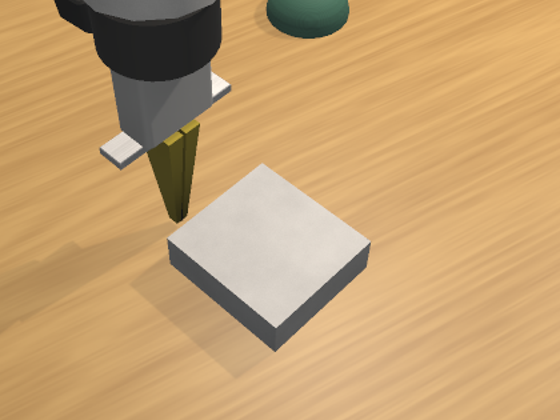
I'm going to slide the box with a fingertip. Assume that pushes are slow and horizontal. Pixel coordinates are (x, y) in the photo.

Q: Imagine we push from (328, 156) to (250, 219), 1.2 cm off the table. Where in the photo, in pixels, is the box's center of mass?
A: (268, 252)

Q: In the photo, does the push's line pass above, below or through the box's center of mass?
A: Above it

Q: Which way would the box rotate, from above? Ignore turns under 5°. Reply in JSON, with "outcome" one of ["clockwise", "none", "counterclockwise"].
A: {"outcome": "counterclockwise"}
